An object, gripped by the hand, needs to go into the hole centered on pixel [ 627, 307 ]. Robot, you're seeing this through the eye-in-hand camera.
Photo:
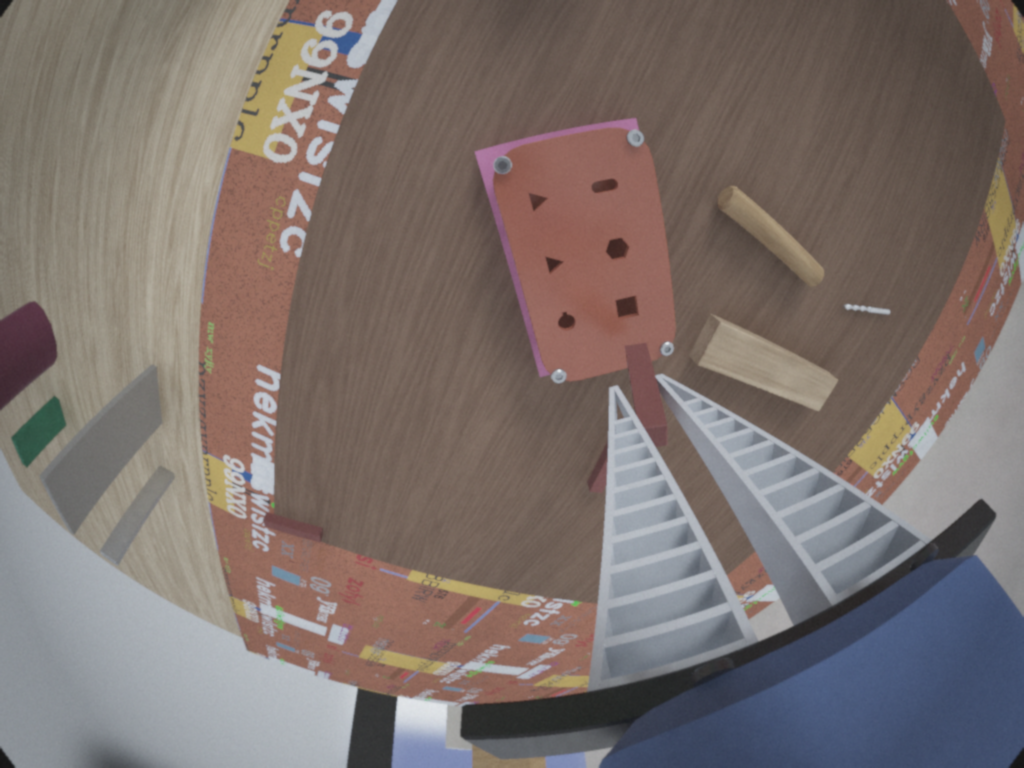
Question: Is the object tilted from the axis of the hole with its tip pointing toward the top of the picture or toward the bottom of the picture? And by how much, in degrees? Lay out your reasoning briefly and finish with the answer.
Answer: Tip at (636, 353)
30 mm back along its center line: (646, 399)
If it were straight, that would be at (663, 394)
The difference has a component of 5.3 px toward the bottom of the picture
At about 2.64 px/mm, that's 5.3 / 2.64 = 2.0 mm
Its tail end leans asin(2.0 / 30) = 4° that way, so its tip points toward the top of the picture
=> 4° up

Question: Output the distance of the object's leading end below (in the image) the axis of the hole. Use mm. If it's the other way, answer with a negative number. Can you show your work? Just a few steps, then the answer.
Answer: Tip at (636, 353), hole at (627, 307)
Gap along the axis ≈ 13.4 mm
Pushed straight in, it lands at (626, 338)
Its miss has a component of 31.0 px toward the bottom of the picture
Scale that way ≈ 2.26 px/mm
Offset = 31.0 / 2.26 = 13.7 mm
=> 13.7

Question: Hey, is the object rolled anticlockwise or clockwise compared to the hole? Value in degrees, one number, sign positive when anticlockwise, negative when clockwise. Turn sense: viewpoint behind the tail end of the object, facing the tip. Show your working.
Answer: Across its tip, its midline runs from (626, 354) to (646, 351)
Matched to the hole, that would run from (626, 354) to (646, 351)
So it's rolled about 0°
=> 0

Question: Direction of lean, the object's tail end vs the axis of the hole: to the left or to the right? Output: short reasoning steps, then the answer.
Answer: Tip at (636, 353)
30 mm back along its center line: (646, 399)
If it were straight, that would be at (663, 394)
The difference has a component of 15.9 px to the left
At about 2.77 px/mm, that's 15.9 / 2.77 = 5.7 mm
Its tail end leans asin(5.7 / 30) = 11° that way, so its tip points to the right
=> left

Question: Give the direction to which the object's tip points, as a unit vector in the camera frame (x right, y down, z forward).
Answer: [0.16, -0.57, 0.81]

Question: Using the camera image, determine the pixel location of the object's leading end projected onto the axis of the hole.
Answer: (637, 320)
